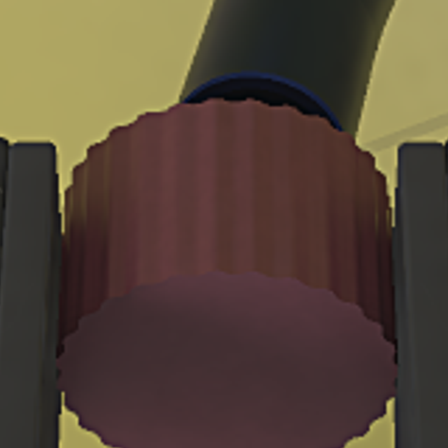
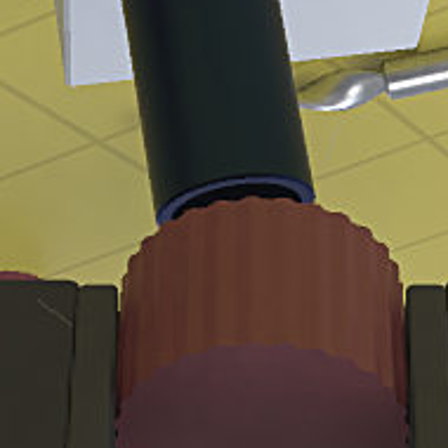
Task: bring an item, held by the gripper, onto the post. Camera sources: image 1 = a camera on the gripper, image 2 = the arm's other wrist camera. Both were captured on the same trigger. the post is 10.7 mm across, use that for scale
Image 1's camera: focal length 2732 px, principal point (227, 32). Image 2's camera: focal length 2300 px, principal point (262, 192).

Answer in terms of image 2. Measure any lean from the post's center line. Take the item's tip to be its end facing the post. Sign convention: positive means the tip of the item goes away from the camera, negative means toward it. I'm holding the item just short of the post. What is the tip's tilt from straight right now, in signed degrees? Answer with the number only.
19.8
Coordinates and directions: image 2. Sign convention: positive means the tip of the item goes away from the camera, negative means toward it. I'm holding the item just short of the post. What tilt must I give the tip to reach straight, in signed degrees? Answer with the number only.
-19.8
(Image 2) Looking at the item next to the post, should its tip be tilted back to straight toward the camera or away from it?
Its tip should be tilted back toward the camera.
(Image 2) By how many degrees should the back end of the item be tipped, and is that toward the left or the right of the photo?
7.4°, toward the right.
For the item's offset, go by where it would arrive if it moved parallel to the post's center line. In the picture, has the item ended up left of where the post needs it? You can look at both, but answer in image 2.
No
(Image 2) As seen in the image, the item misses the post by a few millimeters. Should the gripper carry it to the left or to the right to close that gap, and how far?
To the left, 1 mm
